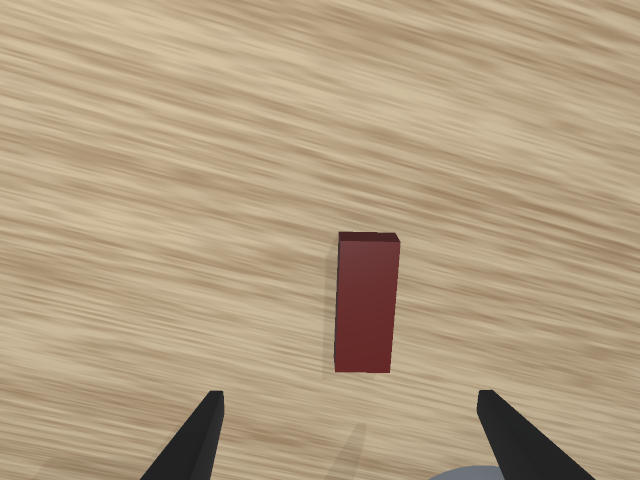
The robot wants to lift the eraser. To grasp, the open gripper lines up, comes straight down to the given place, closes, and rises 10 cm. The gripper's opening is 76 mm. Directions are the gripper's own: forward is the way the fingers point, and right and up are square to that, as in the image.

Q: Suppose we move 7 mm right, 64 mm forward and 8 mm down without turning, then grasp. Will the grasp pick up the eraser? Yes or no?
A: Yes
